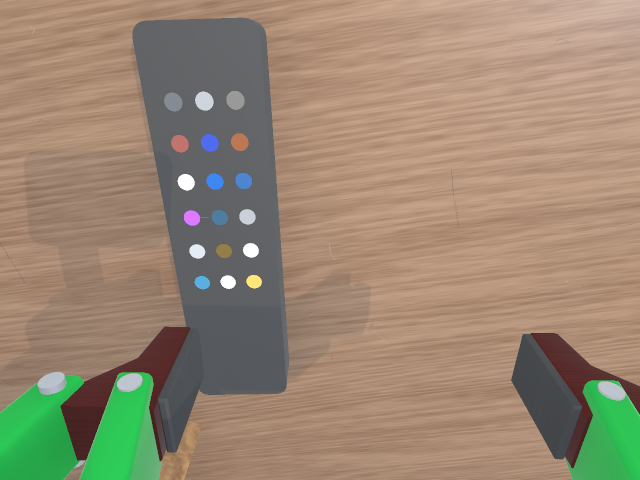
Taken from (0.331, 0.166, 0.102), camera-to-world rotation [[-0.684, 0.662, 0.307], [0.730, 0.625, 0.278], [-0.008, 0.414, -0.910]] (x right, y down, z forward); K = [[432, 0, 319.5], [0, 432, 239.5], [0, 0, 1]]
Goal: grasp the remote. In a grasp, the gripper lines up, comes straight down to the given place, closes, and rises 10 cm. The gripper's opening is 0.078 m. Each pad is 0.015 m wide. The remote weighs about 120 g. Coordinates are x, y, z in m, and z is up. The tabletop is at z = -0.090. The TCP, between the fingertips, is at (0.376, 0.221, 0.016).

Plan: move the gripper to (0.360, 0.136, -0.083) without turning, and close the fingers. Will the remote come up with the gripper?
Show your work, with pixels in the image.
Open fingertips: (117, 44) and (316, 47)
Their height above the table: 0.007 m
Way in: clear.
The fingers overlap it by 0.012 m from their tips.
Width at the pads: 0.046 m
Once gripped, the pads press on it head-on.
Weight: about 120 g
Center of mass: (227, 234), 0.079 m horizontally from the middle of where it's gripped
The pads can hold that.
Answer: Yes
